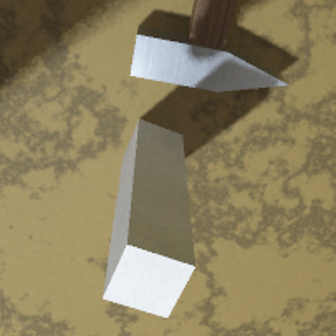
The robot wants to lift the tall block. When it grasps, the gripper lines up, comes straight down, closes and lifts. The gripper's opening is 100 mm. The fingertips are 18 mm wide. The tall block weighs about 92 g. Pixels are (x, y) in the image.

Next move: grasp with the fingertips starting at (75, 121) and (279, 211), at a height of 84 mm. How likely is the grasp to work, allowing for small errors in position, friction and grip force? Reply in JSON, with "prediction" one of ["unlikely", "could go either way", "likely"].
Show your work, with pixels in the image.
Way in: clear.
Between the pads: nothing. They close 8 mm to the side of it.
Answer: {"prediction": "unlikely"}
